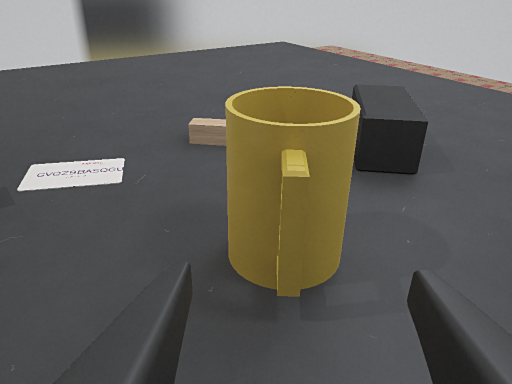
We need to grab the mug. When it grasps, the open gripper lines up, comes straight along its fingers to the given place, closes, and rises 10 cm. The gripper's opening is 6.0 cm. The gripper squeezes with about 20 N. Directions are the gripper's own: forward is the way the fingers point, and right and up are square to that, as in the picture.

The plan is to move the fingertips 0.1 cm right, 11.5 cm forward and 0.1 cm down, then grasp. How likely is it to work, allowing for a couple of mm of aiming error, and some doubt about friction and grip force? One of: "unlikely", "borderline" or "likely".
likely

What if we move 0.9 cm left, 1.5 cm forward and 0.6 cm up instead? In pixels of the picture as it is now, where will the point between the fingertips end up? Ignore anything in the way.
[269, 233]

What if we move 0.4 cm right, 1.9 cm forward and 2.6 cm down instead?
[303, 303]

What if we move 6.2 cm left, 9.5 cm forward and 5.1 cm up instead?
[147, 31]

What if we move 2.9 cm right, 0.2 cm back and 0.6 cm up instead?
[412, 274]
